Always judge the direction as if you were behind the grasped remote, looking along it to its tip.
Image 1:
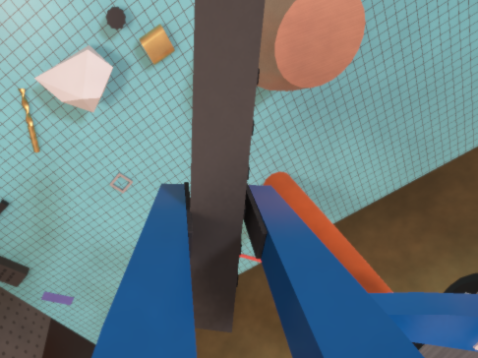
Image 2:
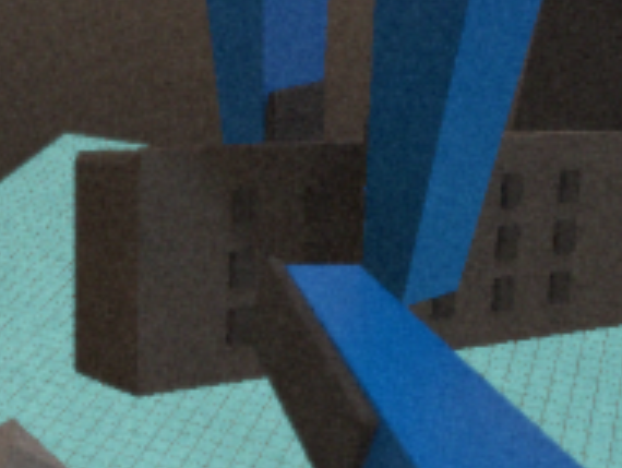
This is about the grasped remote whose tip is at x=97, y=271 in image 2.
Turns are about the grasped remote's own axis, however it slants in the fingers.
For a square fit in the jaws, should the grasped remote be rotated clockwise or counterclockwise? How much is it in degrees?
10.3° counterclockwise
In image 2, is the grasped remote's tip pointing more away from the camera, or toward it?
Toward
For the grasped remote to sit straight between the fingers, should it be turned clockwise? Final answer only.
No
